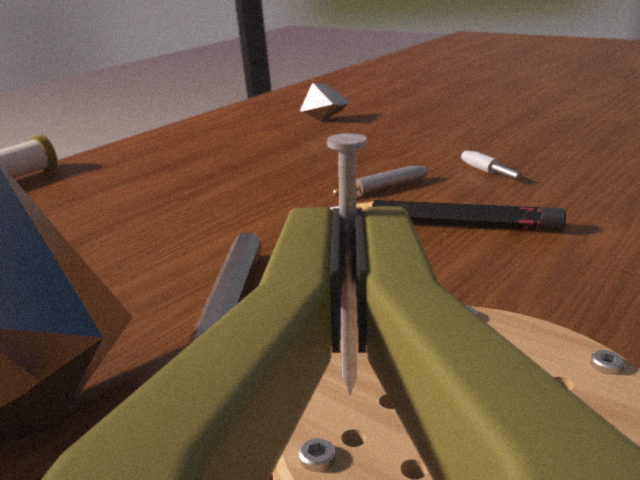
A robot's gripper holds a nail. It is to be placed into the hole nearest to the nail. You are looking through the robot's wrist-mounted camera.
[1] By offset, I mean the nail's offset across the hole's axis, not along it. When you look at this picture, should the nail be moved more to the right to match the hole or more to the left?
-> right
